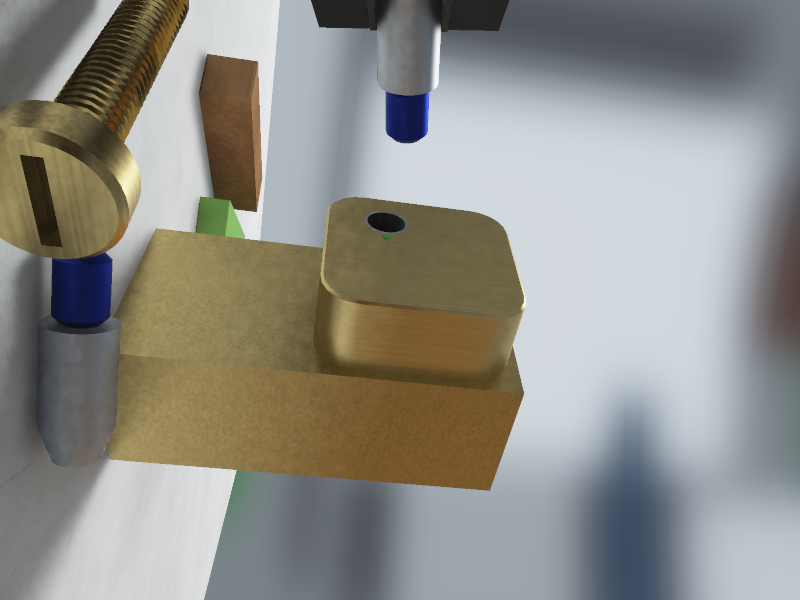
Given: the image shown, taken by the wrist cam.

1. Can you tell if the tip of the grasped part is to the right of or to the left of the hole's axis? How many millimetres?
Right, 1.4 mm
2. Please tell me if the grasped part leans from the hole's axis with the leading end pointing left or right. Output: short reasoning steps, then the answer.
Leading end at (406, 136)
30 mm back along its center line: (409, 12)
If it were straight, that would be at (428, 10)
The difference has a component of 18.8 px left
At about 4.56 px/mm, that's 18.8 / 4.56 = 4.1 mm
Its rear end leans asin(4.1 / 30) = 8° that way, so its leading end points right
=> Right
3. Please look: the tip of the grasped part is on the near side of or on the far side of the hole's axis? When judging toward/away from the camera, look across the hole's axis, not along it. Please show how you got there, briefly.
Leading end at (406, 136), hole at (386, 222)
Gap along the axis ≈ 30.2 mm
Pushed straight in, it lands at (388, 240)
Its miss has a component of 17.5 px to the near side
Scale that way ≈ 1.85 px/mm
Offset = 17.5 / 1.85 = 9.5 mm
=> Near side
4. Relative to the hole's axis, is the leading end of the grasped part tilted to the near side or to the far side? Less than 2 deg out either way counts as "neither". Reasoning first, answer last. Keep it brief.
Leading end at (406, 136)
30 mm back along its center line: (409, 12)
If it were straight, that would be at (428, 10)
The difference has a component of 3.4 px to the near side
At about 1.18 px/mm, that's 3.4 / 1.18 = 2.9 mm
Its rear end leans asin(2.9 / 30) = 6° that way, so its leading end points to the far side
=> Far side
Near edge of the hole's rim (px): (384, 232)
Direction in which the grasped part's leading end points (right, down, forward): [-0.01, 0.75, 0.66]
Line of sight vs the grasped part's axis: 62 deg
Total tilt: 10 deg
